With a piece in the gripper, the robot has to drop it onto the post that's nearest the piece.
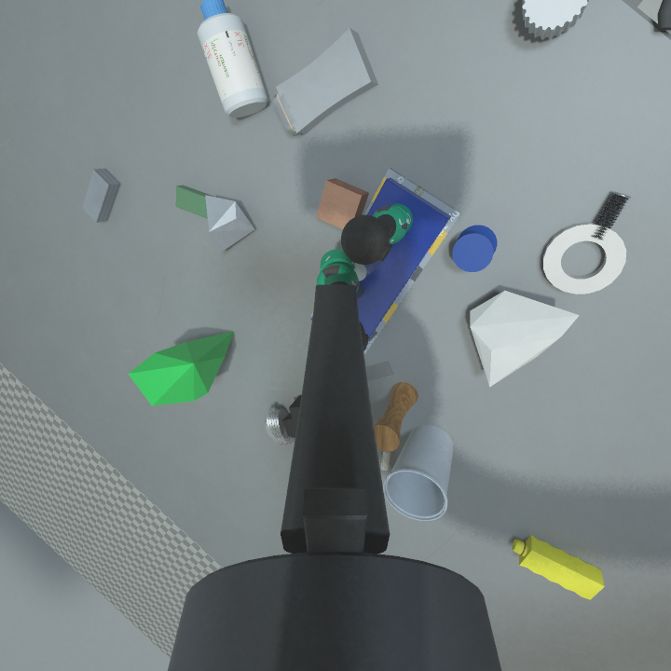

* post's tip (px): (357, 271)
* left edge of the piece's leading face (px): (320, 265)
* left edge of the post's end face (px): (347, 270)
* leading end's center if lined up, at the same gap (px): (347, 278)
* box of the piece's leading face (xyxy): [320, 248, 355, 279]
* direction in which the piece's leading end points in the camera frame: [0.00, -0.66, 0.75]

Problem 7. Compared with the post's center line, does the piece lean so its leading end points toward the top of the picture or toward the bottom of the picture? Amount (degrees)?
up, 15.1 degrees
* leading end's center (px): (337, 264)
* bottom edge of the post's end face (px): (356, 281)
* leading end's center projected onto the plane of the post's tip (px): (347, 257)

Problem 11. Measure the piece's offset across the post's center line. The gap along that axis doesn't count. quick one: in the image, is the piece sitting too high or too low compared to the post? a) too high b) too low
a

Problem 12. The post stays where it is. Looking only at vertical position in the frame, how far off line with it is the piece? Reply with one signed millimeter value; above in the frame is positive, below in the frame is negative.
+8.1 mm

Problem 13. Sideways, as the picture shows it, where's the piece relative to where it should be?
Too far left

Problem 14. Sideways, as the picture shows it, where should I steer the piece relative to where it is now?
Further right

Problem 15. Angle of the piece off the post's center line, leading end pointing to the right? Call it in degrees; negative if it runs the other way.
-22.3

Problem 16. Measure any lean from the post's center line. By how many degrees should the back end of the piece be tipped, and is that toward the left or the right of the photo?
22.3°, toward the left.
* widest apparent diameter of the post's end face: 20 px
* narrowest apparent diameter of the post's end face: 18 px
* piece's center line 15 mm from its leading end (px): (337, 278)
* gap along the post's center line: 0.0160 m
